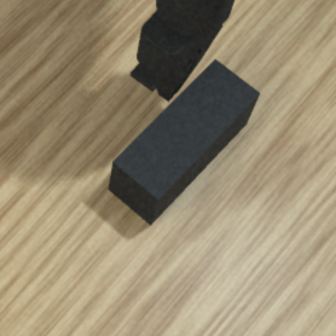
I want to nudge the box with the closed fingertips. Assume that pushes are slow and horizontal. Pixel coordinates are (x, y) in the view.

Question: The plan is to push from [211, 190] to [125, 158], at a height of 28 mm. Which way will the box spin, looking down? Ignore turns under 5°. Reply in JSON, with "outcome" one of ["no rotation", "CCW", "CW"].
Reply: {"outcome": "CW"}
